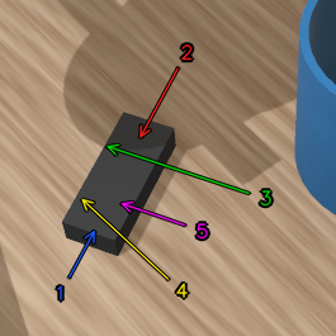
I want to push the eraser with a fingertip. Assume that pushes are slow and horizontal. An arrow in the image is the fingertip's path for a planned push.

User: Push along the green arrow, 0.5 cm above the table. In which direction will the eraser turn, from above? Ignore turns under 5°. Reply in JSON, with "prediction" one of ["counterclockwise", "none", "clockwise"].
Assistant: {"prediction": "counterclockwise"}
